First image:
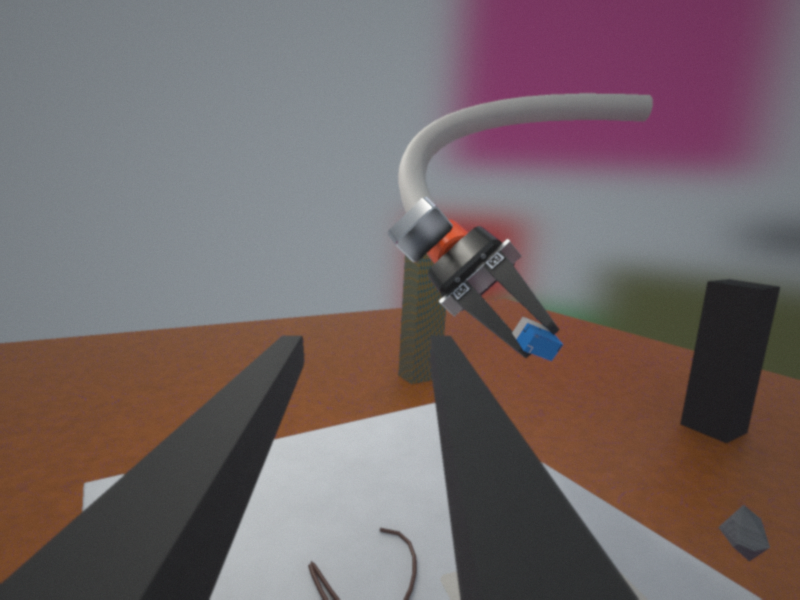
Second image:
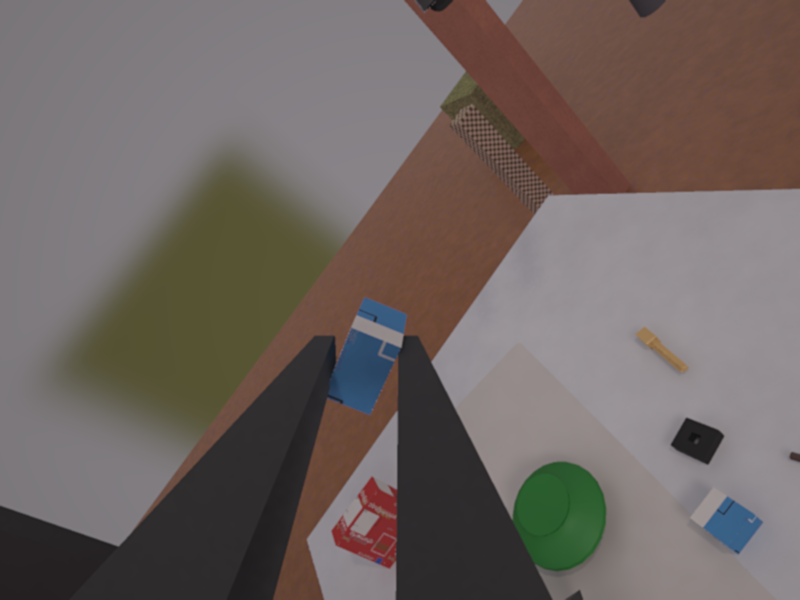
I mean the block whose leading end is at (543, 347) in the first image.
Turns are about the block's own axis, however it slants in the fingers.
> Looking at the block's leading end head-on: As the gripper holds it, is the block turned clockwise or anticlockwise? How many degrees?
Anticlockwise, 22.2 degrees
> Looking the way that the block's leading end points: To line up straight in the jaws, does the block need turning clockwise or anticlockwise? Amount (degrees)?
Anticlockwise, 22.2 degrees
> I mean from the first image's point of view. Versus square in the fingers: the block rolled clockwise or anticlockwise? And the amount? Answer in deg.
Anticlockwise, 22.2 degrees
